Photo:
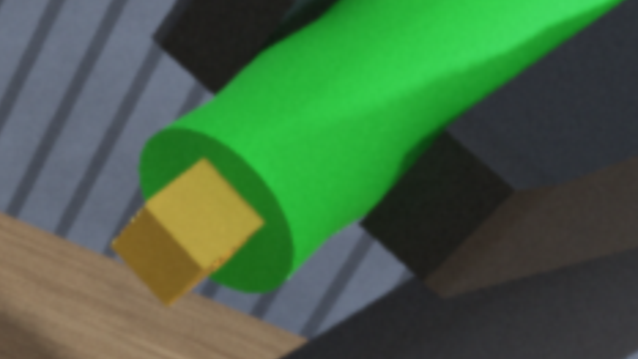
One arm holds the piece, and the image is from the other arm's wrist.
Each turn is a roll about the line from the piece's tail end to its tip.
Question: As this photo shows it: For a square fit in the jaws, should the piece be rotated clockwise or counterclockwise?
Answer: counterclockwise
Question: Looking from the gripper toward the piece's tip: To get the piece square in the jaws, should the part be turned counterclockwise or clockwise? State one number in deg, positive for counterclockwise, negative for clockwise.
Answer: -7
